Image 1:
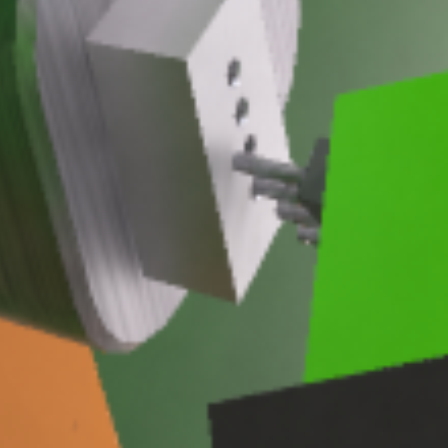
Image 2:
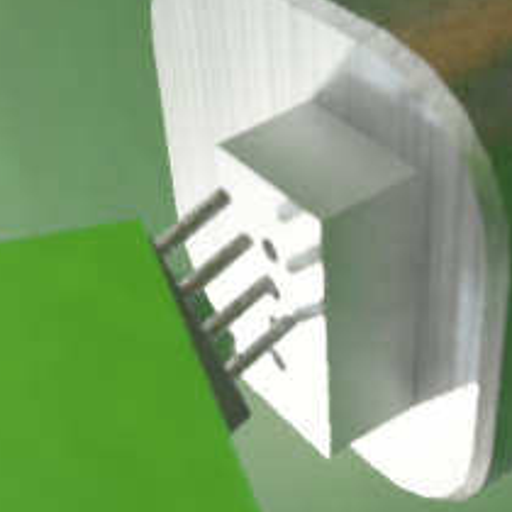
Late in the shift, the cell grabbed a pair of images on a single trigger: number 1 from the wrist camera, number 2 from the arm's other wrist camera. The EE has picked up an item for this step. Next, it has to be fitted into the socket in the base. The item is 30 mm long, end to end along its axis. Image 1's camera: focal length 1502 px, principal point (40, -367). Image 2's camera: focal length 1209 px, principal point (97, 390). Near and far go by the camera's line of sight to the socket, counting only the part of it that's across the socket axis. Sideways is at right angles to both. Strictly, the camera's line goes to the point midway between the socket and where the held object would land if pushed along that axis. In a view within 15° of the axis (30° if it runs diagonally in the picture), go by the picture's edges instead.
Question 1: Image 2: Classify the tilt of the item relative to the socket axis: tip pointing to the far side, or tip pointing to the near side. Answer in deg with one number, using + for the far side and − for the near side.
+1
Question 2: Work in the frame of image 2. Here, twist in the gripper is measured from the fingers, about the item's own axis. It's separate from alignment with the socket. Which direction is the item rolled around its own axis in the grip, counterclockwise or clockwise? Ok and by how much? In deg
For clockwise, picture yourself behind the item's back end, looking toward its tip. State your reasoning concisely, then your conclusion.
Across its tip, its midline runs from (221, 187) to (294, 326)
Square in the fingers, that would run from (243, 194) to (273, 317)
So it's rolled about 22° counterclockwise
Answer: counterclockwise, 22°
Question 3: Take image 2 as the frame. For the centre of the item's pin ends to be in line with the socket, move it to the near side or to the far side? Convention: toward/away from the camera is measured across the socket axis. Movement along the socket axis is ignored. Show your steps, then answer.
Image 2: tip at (258, 259), socket at (274, 308)
Image 1: tip at (270, 197), socket at (245, 131)
Let g be the gap along the axis, d the offset away from image 2's camera, and s the offset downward in image 2
s ≈ -3.5 mm
In image 2 it looks -0.6 mm out along the axis: 0.91 g + 0.41 d + 0.01 s = -0.6
In image 1 it looks 4.2 mm across the axis (down is positive): -1.0 d + 0.01 s = 4.2
Solving: g = 1.3 mm, d = -4.2 mm
Answer: far side
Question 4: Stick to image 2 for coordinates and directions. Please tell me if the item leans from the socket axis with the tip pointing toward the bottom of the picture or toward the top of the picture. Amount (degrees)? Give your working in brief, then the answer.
Tip at (258, 259)
10 mm back along its center line: (152, 350)
If it were straight, that would be at (133, 324)
The difference has a component of 32.2 px toward the bottom of the picture
At about 15.27 px/mm, that's 32.2 / 15.27 = 2.1 mm
Its back end leans asin(2.1 / 10) = 12° that way, so its tip points toward the top of the picture
Answer: up, 12°
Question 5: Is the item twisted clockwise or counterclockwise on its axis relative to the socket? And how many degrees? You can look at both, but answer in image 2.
counterclockwise, 22°
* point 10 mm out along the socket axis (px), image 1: (377, 159)
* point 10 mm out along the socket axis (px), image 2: (156, 370)
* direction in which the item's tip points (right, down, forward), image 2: [0.73, -0.63, 0.27]
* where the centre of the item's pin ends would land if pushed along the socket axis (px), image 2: (273, 251)
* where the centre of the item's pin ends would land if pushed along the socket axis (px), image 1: (254, 193)
